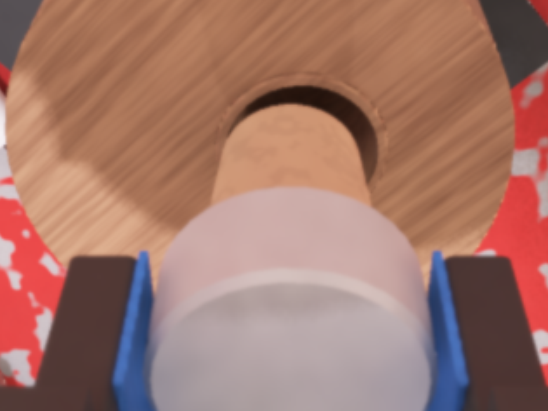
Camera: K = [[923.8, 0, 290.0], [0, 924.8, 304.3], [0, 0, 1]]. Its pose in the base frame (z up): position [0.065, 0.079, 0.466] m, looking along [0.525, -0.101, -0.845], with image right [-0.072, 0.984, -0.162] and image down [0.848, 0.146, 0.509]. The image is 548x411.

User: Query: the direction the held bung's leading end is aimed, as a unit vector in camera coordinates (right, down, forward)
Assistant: [0.00, -0.66, 0.75]
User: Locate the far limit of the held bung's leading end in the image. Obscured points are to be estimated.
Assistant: (291, 223)
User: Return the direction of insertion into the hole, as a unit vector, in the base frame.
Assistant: [-0.16, -0.17, -0.97]
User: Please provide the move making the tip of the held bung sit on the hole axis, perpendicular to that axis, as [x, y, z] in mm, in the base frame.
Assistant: [3.6, 1.9, -0.9]
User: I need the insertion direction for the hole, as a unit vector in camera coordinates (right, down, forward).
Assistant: [0.00, -0.66, 0.75]
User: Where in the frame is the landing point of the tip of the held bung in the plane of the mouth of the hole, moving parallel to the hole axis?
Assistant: (290, 134)
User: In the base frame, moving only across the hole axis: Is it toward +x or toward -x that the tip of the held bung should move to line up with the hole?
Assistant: +x
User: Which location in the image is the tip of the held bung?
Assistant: (290, 166)
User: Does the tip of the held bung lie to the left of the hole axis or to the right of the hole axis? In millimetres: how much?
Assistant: Left, 1.8 mm
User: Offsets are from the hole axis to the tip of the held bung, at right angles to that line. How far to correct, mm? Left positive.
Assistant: -1.8 mm
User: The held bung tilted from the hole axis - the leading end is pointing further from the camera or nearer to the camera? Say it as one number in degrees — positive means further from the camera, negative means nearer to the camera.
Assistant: 0
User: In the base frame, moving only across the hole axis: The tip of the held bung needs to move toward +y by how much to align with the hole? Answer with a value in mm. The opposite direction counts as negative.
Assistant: 1.9
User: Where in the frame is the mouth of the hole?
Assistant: (301, 155)
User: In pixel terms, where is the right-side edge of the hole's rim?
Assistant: (378, 154)
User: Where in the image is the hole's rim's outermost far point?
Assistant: (302, 217)
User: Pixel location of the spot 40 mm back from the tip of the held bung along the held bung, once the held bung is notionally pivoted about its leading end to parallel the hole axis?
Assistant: (290, 351)
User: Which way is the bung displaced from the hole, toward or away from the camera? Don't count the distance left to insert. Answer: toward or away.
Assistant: toward
